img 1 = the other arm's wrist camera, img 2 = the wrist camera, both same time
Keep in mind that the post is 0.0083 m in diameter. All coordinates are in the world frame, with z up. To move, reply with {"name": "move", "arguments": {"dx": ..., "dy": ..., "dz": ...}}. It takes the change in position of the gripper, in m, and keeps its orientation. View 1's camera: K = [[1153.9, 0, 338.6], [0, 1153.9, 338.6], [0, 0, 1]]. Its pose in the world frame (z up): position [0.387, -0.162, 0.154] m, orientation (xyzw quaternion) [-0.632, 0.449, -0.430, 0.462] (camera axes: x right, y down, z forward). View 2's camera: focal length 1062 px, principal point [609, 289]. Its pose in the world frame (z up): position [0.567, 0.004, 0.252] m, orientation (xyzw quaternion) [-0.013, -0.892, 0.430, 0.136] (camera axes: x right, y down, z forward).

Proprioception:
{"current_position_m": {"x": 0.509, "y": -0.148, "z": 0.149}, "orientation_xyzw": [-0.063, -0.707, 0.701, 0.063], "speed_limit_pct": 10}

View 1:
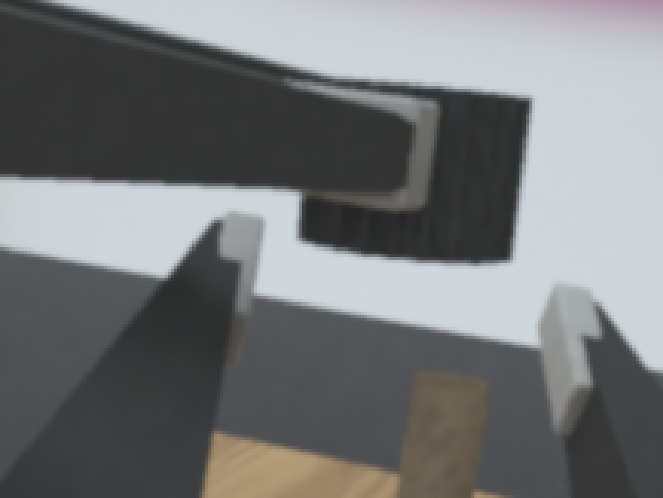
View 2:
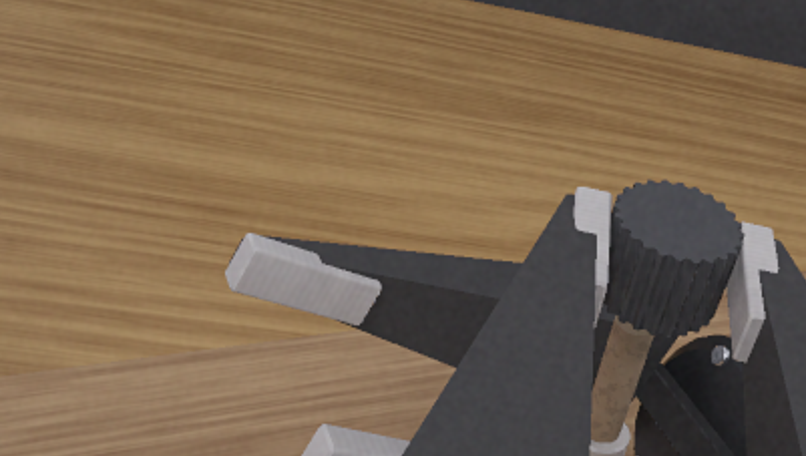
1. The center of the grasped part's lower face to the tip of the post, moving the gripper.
{"name": "move", "arguments": {"dx": -0.001, "dy": -0.007, "dz": -0.013}}

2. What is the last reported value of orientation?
[-0.063, -0.707, 0.701, 0.063]
